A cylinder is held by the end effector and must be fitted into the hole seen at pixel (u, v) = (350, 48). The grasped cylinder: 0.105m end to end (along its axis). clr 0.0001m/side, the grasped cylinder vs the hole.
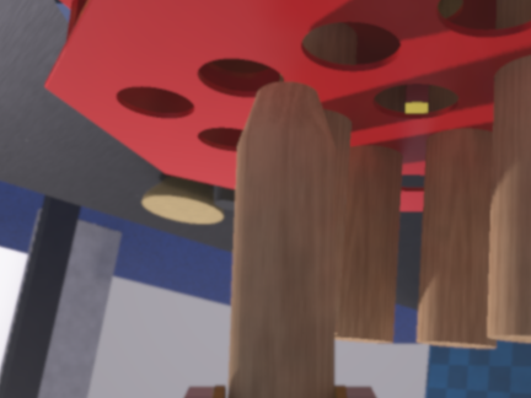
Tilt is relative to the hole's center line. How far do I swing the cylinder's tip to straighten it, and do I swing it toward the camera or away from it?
2.2°, toward the camera
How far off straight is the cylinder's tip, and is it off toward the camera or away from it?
2.2°, away from the camera
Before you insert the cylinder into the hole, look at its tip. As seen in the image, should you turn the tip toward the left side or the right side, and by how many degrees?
The right side, 3.4 degrees
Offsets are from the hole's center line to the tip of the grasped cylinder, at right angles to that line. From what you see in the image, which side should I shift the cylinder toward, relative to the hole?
The right
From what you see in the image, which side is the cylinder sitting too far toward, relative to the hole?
The left
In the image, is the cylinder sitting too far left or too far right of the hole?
Left
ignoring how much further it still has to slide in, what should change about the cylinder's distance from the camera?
make it closer
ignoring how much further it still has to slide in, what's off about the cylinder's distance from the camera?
it's too far
